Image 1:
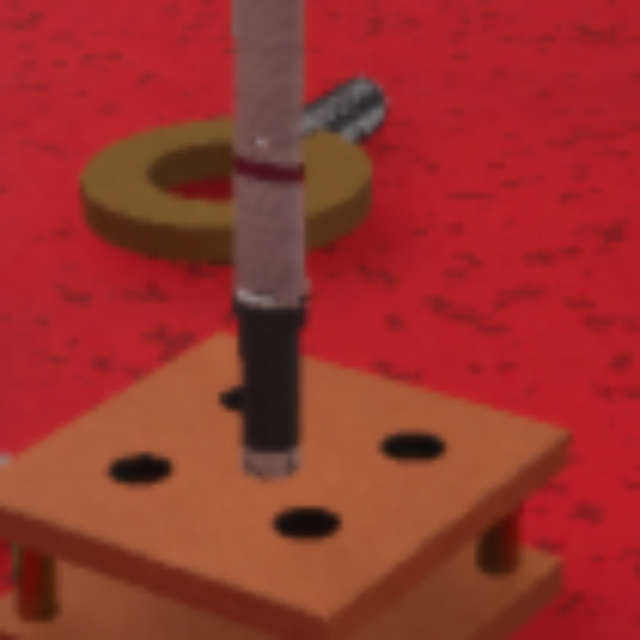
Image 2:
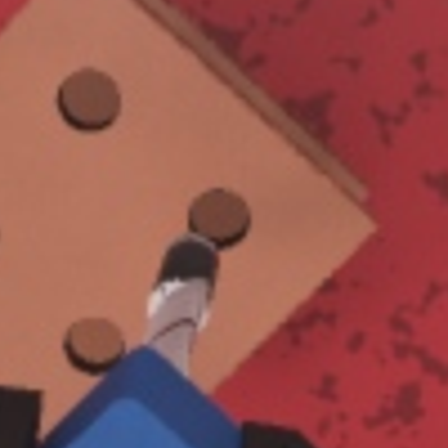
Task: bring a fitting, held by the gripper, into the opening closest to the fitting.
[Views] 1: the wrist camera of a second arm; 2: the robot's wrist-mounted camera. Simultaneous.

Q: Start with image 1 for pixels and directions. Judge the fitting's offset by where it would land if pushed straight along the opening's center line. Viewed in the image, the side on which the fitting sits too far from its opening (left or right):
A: Left
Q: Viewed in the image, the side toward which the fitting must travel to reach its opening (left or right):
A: Right
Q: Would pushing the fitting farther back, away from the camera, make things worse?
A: Yes
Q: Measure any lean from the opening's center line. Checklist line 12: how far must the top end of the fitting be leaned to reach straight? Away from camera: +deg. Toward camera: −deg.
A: -2.3°
